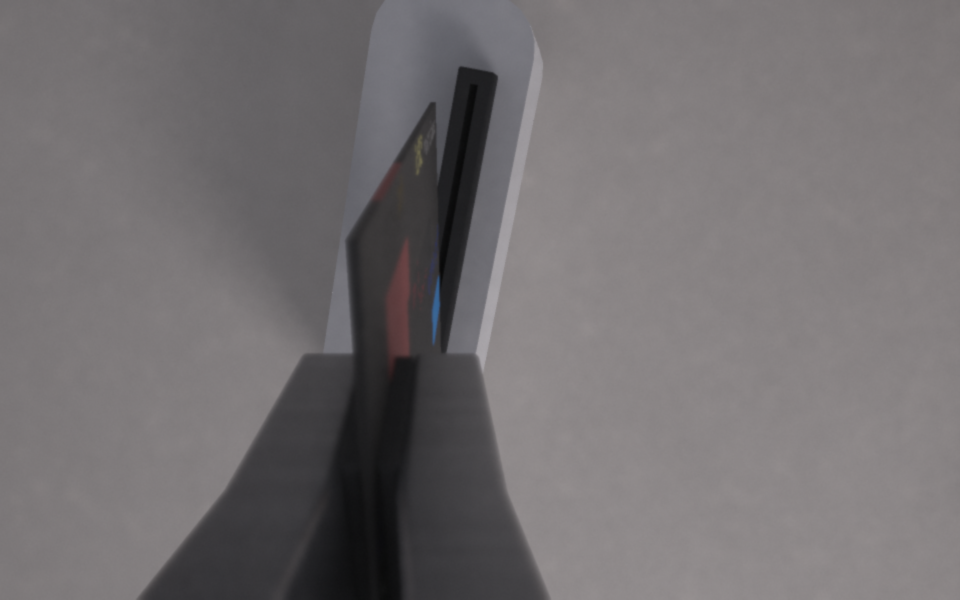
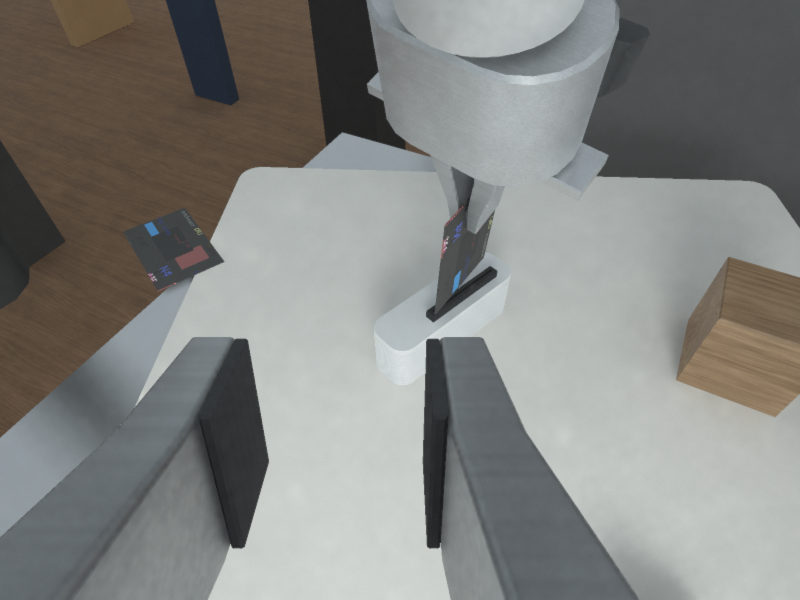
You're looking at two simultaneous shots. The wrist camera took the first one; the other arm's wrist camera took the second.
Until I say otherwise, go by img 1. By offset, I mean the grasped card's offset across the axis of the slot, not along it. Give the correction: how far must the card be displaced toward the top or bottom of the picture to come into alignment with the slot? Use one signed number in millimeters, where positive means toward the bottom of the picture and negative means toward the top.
-3.6 mm
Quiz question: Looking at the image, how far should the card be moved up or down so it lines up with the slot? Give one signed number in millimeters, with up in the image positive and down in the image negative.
+3.6 mm
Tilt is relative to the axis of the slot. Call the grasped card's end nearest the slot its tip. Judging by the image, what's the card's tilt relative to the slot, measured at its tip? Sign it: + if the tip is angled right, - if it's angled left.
-7°
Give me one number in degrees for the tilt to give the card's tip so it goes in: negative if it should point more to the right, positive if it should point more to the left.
-7°
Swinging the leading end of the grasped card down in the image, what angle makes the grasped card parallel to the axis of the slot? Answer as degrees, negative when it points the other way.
+9
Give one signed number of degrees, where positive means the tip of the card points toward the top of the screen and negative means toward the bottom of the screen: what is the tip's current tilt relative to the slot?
9
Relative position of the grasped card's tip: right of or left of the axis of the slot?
left
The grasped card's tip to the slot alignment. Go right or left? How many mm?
right, 0.9 mm
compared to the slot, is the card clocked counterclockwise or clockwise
counterclockwise
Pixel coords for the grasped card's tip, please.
(436, 253)
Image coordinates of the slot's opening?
(447, 230)
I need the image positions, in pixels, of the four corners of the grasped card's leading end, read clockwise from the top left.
(430, 110), (436, 110), (441, 379), (436, 379)
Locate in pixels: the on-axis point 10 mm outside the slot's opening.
(438, 236)
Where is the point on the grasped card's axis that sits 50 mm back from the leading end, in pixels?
(413, 375)
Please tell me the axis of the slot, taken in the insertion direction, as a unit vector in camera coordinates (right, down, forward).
[0.12, -0.20, 0.97]
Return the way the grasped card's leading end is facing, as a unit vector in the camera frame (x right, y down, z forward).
[0.00, -0.35, 0.94]
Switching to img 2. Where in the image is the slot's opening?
(463, 290)
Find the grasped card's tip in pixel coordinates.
(459, 285)
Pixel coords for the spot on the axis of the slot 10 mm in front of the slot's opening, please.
(464, 279)
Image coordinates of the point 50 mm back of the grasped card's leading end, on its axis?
(468, 236)
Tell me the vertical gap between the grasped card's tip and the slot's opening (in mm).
7.1 mm
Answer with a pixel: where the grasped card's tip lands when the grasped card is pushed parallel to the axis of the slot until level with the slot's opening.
(459, 292)
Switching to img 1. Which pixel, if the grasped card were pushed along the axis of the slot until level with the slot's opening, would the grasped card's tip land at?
(443, 248)
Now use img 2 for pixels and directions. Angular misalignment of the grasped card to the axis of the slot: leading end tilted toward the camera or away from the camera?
away
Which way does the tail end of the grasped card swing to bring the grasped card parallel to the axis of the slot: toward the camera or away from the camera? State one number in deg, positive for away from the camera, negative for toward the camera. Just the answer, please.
+11
